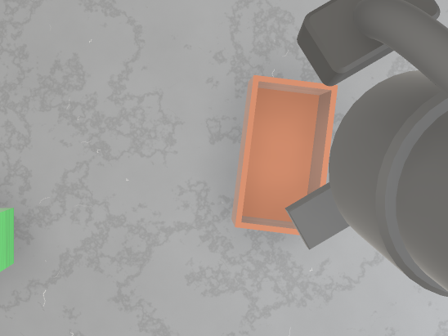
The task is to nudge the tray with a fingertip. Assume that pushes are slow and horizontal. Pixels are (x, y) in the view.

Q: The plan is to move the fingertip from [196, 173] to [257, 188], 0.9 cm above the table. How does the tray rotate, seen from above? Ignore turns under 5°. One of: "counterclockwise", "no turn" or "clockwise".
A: counterclockwise
